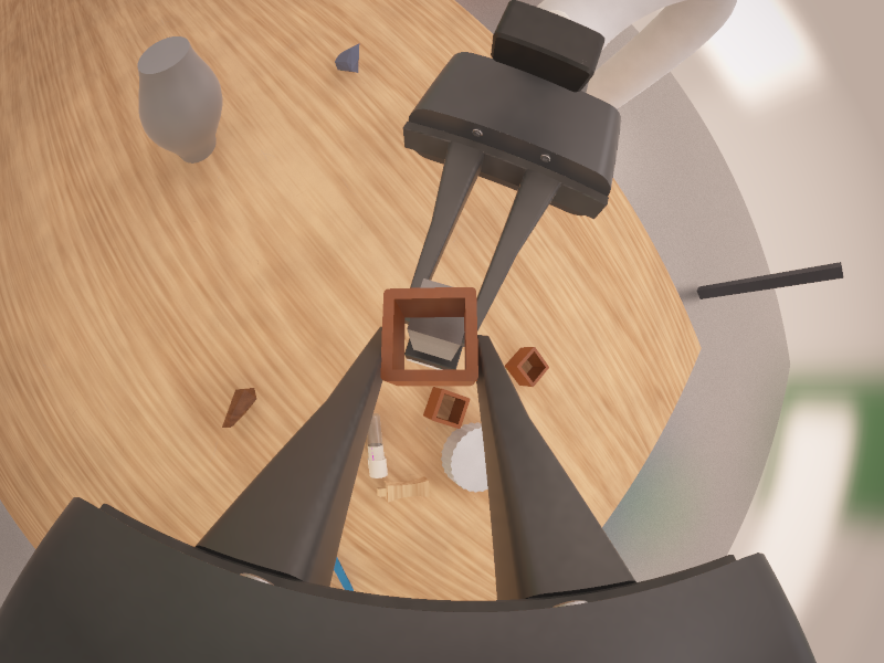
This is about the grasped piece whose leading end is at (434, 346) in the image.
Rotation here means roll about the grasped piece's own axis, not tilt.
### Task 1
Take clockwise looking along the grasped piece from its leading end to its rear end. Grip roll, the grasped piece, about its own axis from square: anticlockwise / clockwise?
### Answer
clockwise
